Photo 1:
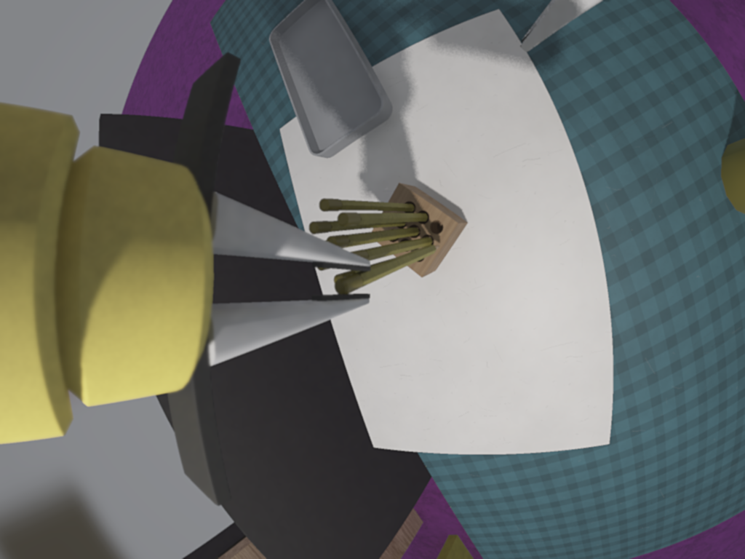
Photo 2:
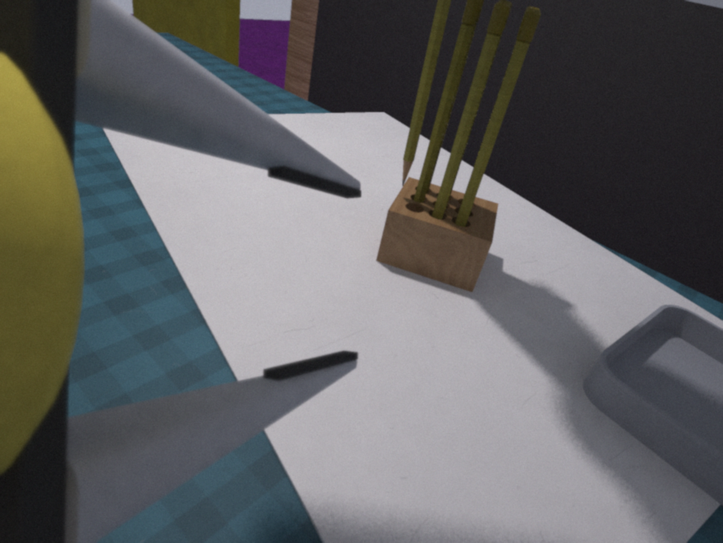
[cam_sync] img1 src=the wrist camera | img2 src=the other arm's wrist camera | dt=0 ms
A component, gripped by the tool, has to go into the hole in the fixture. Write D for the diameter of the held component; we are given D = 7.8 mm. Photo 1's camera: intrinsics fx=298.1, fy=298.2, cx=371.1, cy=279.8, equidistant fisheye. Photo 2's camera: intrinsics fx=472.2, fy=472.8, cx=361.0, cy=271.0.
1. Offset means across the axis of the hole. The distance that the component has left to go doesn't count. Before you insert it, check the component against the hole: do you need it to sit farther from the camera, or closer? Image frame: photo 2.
Closer

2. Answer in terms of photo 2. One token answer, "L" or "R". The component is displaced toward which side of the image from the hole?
L

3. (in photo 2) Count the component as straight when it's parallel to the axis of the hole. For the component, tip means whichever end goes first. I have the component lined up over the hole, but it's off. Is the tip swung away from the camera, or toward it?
Toward the camera.

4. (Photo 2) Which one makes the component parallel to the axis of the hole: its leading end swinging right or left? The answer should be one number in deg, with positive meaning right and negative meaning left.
-1.3
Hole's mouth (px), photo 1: (436, 227)
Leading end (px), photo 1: (438, 246)
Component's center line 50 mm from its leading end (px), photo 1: (417, 255)
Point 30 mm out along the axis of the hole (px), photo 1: (424, 228)
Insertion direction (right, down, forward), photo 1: [0.51, -0.19, 0.84]
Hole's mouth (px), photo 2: (414, 207)
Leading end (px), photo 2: (402, 185)
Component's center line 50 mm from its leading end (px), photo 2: (419, 109)
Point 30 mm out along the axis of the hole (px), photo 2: (426, 164)
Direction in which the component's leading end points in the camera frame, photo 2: [-0.16, 0.83, 0.54]
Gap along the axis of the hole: 7.5 mm
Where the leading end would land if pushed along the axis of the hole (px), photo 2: (400, 195)
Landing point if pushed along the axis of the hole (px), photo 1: (441, 245)
